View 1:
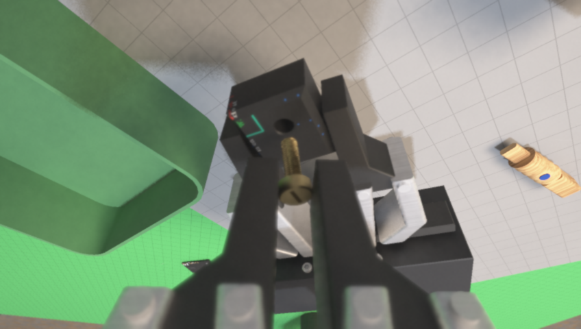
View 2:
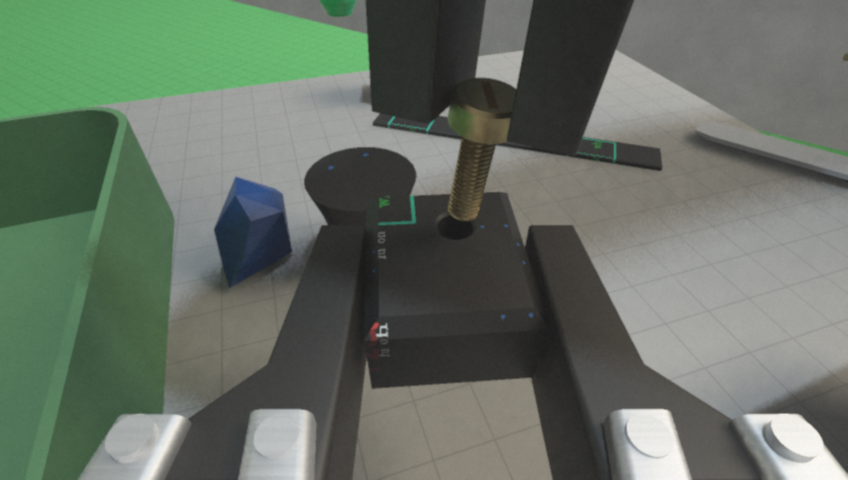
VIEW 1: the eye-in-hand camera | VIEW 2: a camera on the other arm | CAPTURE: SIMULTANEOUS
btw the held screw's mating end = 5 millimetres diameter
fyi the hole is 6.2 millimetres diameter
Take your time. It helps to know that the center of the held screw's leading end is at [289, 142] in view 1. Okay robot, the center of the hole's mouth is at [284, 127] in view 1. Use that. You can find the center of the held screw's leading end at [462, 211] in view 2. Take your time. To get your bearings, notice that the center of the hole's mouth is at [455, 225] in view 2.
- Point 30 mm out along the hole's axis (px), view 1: [282, 207]
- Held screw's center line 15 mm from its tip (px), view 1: [294, 181]
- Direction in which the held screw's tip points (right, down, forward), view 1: [-0.10, -0.76, 0.64]
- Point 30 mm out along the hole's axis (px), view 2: [468, 48]
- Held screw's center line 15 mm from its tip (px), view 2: [481, 130]
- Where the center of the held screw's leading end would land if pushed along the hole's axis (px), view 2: [460, 234]
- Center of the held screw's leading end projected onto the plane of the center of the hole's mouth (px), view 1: [289, 131]
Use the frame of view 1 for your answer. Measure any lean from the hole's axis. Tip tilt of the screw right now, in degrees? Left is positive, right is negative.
+5.9°
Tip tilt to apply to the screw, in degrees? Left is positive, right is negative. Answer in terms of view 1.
-5.9°
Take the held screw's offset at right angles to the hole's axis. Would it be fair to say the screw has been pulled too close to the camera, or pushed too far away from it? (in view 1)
pushed
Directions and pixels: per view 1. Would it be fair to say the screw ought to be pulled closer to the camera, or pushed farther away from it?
pulled
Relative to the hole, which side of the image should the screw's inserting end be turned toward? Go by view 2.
Right
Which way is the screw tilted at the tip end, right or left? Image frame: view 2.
Left
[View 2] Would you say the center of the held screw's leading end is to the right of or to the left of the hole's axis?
Right
